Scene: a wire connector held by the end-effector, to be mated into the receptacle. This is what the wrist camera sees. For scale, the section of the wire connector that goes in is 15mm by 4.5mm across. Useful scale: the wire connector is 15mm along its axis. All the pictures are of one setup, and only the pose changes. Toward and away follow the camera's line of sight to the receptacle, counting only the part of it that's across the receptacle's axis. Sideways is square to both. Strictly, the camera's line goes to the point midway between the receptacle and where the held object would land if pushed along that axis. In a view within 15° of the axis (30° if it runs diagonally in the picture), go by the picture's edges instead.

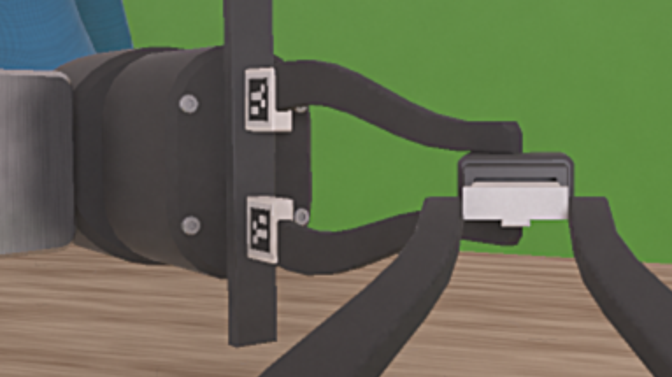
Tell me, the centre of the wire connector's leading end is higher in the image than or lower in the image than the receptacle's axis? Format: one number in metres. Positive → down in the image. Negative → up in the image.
0.0000
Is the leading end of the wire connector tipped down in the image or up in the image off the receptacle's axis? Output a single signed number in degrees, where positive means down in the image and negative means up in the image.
0
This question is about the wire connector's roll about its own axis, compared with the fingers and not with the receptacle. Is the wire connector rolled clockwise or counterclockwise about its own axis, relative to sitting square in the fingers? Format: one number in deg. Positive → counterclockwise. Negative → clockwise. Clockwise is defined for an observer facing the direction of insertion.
0
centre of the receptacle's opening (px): (515, 190)
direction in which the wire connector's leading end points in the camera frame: [0.02, -0.04, 1.00]

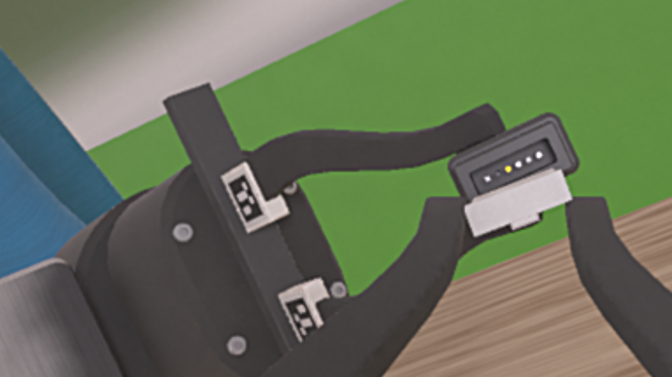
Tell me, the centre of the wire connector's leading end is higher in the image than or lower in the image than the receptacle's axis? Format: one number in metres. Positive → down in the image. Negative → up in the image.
0.0047
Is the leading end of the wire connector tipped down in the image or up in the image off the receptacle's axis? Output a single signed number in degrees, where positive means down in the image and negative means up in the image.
0
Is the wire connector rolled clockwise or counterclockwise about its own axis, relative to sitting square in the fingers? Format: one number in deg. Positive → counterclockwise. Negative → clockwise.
21
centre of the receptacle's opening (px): (513, 167)
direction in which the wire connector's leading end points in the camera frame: [0.02, -0.04, 1.00]

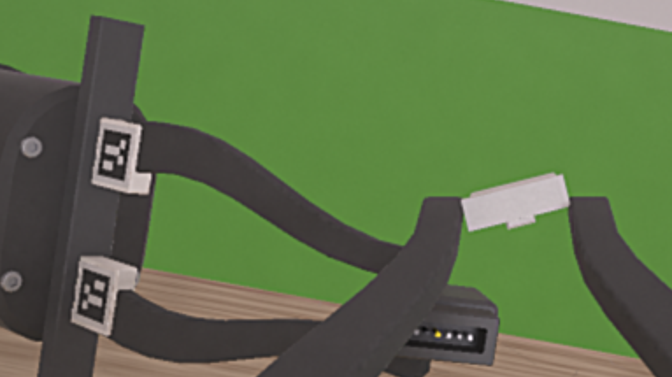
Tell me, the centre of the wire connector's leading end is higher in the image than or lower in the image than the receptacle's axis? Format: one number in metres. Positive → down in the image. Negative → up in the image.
-0.0263
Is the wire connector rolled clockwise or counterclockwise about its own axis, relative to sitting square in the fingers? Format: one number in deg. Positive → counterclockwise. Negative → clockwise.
14
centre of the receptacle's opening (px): (445, 336)
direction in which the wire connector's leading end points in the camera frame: [0.02, -0.04, 1.00]

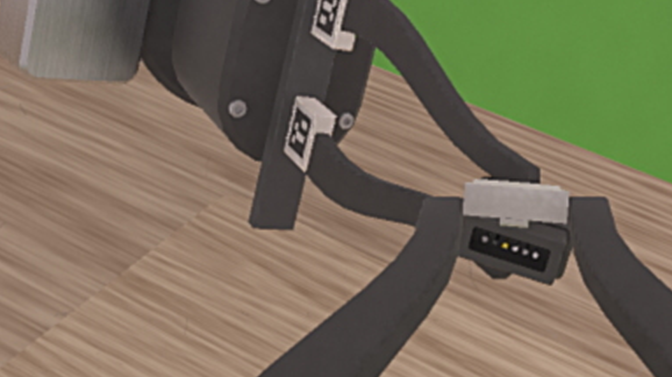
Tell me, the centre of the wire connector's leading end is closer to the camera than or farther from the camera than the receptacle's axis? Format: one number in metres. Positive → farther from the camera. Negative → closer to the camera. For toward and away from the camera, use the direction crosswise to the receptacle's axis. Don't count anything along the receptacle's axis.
-0.0139
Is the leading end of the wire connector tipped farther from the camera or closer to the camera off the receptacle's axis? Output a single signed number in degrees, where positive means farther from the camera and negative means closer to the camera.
12
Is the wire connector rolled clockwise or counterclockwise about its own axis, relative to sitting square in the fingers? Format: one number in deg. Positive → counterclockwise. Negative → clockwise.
-5
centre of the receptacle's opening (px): (509, 249)
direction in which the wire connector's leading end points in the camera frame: [0.02, -0.04, 1.00]

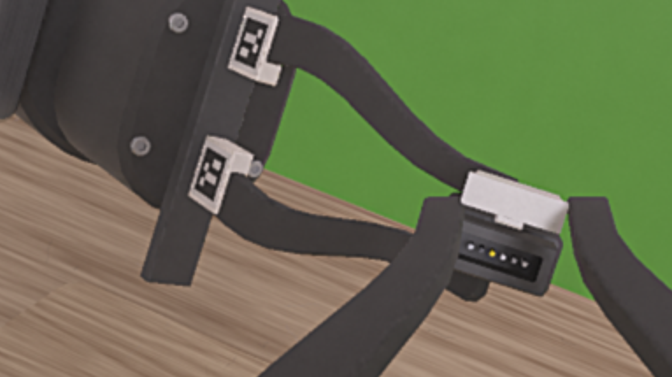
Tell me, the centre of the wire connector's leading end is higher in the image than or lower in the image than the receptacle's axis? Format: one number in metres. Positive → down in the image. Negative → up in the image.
-0.0109
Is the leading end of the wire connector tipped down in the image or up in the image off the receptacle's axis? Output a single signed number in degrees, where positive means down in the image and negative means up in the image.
2
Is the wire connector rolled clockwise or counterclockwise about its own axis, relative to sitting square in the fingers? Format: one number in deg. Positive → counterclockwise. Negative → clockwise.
-18
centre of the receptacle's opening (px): (498, 257)
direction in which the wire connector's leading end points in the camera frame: [0.02, -0.04, 1.00]

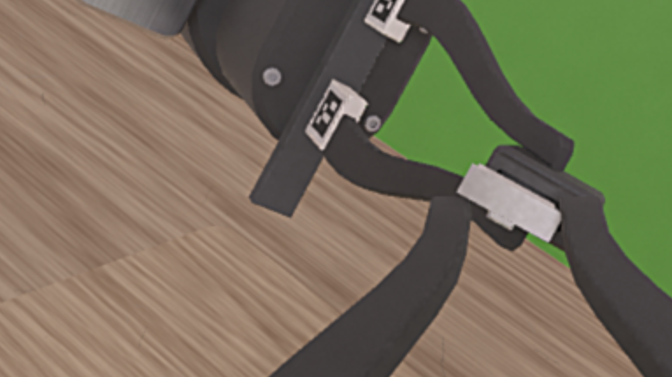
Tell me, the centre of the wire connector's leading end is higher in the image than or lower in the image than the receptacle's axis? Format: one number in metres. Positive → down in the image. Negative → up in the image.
-0.0012
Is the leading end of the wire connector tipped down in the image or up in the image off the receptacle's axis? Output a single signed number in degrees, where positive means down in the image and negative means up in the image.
-2
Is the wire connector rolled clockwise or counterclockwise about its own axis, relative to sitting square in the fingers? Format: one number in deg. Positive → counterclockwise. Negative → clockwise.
-29
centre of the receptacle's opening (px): (529, 200)
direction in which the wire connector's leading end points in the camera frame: [0.02, -0.04, 1.00]

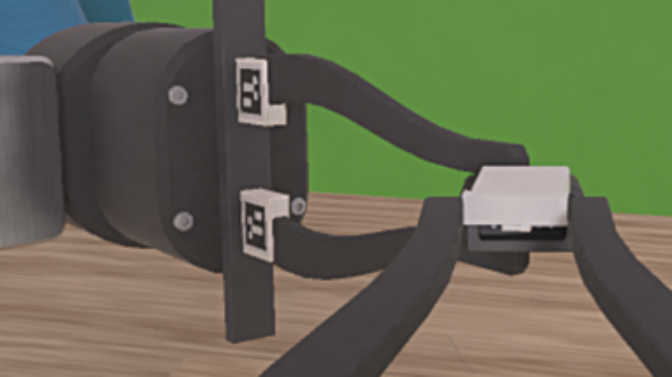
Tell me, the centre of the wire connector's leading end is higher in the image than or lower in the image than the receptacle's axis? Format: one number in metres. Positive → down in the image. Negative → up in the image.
-0.0088
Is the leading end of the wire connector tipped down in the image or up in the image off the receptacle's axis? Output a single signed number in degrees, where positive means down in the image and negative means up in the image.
-11
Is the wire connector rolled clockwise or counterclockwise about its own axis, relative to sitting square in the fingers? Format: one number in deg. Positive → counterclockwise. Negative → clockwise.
2
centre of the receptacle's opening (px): (522, 227)
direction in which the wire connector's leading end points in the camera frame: [0.14, -0.30, 0.94]

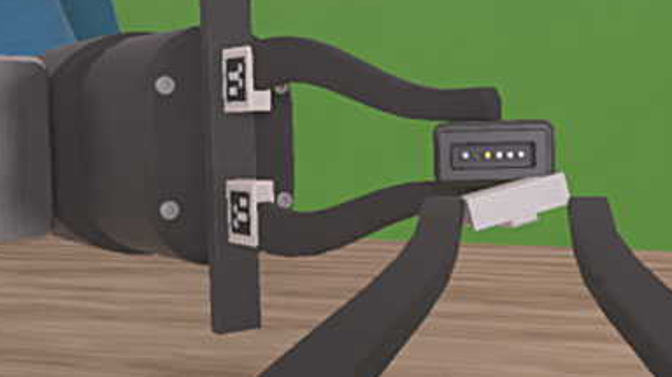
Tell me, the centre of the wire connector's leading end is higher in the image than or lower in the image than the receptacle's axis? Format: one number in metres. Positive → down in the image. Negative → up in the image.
0.0076
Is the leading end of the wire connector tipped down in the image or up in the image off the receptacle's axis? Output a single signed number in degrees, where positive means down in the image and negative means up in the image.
5
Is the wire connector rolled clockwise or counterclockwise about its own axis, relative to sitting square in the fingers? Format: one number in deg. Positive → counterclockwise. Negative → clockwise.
15
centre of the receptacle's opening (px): (493, 155)
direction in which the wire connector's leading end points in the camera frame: [-0.28, 0.04, 0.96]
